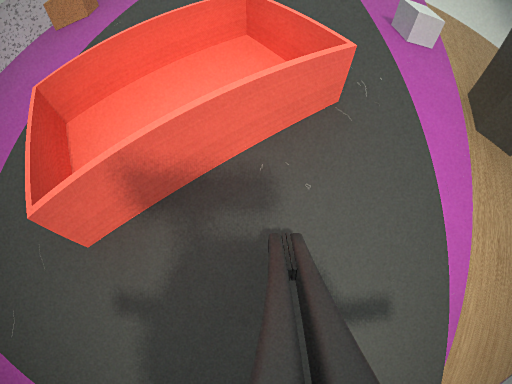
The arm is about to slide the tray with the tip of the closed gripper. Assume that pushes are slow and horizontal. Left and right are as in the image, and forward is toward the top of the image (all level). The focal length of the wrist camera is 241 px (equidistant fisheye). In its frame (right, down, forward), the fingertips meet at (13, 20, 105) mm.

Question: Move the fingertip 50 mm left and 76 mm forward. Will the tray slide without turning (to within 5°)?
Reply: Yes

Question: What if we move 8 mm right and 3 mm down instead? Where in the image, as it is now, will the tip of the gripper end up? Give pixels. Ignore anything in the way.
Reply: (301, 239)

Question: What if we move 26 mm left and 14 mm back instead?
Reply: (226, 269)
